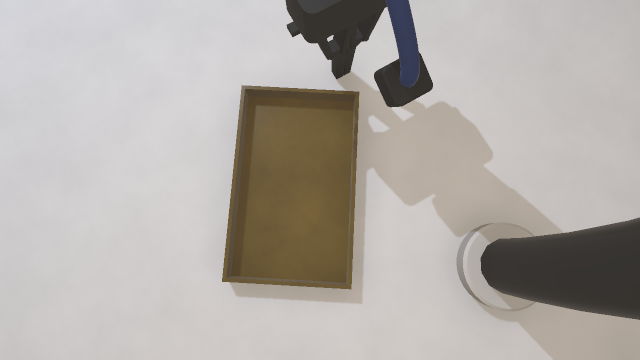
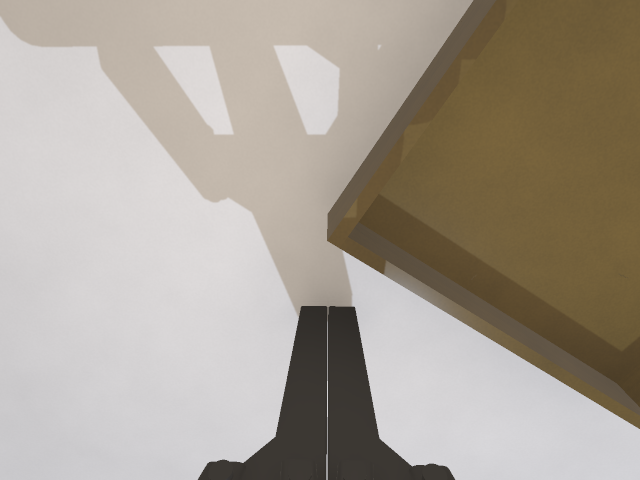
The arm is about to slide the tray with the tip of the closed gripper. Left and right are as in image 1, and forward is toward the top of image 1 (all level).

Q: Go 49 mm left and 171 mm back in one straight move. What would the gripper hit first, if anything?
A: The tray
